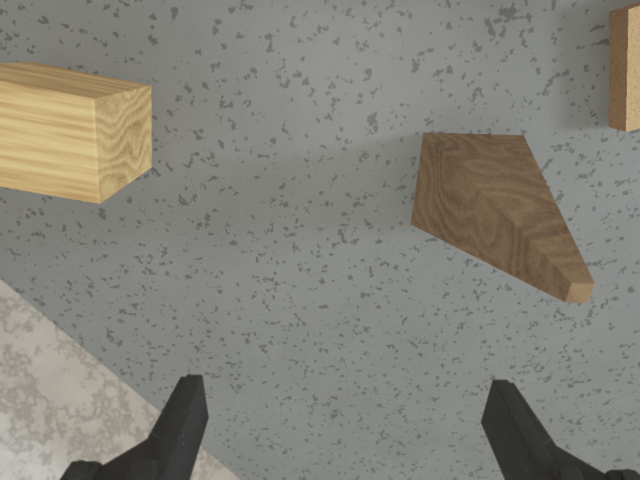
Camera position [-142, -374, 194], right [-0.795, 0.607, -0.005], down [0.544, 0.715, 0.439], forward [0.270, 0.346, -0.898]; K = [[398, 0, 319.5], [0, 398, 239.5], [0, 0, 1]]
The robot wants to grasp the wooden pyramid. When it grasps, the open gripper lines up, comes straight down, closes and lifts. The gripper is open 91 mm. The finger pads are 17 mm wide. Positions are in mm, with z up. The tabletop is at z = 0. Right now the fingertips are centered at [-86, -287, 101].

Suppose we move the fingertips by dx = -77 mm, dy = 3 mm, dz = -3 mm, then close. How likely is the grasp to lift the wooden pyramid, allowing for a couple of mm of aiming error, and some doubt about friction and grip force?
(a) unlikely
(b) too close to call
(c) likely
c

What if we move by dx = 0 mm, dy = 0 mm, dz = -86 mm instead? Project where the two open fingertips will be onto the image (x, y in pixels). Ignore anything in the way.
[249, 265] and [424, 268]

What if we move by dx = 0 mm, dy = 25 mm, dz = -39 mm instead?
[269, 358] and [477, 362]

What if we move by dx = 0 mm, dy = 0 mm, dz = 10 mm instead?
[197, 423] and [498, 428]

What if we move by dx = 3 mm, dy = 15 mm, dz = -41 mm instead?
[251, 343] and [461, 347]

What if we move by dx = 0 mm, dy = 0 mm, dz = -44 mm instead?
[233, 314] and [447, 318]

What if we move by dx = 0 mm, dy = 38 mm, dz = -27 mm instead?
[286, 397] and [503, 400]
